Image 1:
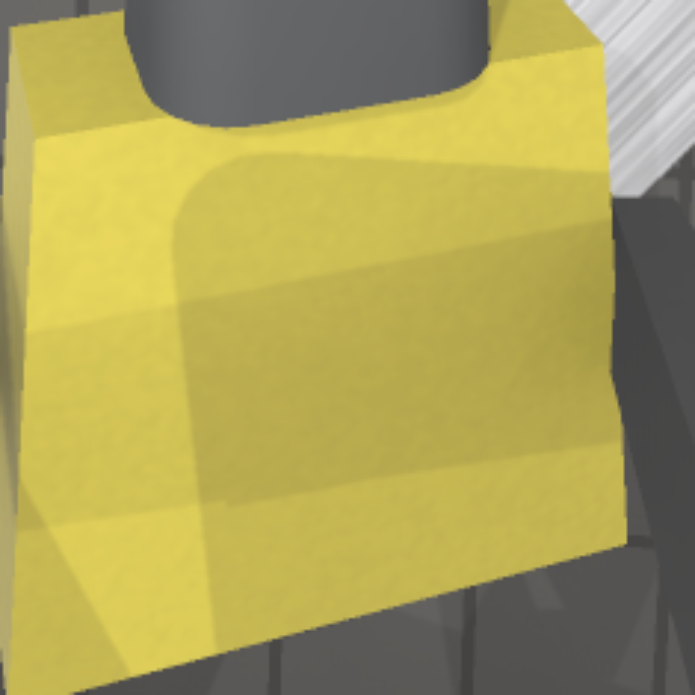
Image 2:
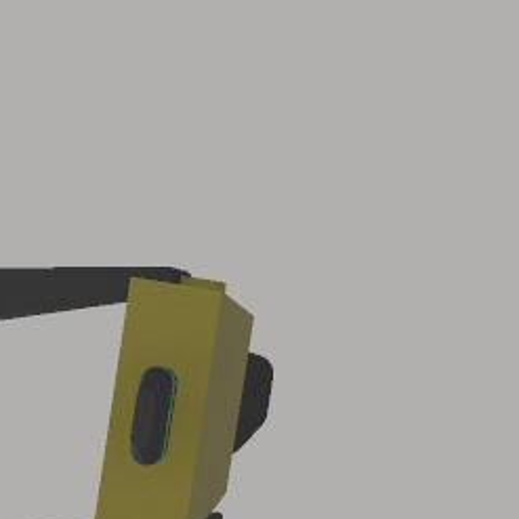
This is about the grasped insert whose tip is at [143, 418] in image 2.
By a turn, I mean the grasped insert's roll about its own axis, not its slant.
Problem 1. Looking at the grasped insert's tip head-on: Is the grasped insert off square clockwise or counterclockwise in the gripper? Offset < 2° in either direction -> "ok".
clockwise
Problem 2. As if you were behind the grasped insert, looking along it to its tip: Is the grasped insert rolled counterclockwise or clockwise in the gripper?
counterclockwise
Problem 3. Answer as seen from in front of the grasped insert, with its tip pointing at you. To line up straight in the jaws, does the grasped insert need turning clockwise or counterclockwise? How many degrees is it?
16.6° counterclockwise
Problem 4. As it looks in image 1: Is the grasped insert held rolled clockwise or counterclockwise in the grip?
counterclockwise
